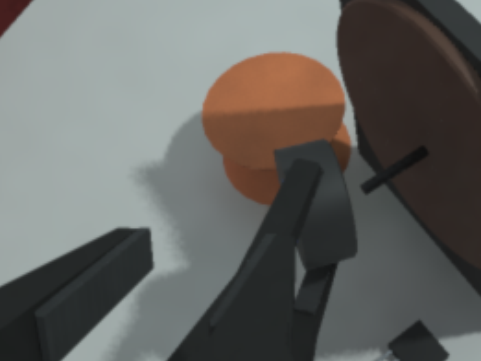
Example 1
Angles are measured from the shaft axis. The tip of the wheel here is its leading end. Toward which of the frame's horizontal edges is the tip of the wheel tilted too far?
Toward the bottom edge
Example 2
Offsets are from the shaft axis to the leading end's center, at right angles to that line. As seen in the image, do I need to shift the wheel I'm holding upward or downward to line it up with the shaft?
downward
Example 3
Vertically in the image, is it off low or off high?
High
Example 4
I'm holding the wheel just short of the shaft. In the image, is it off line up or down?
up
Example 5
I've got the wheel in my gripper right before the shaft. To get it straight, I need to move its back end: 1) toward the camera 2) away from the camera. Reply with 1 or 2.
1
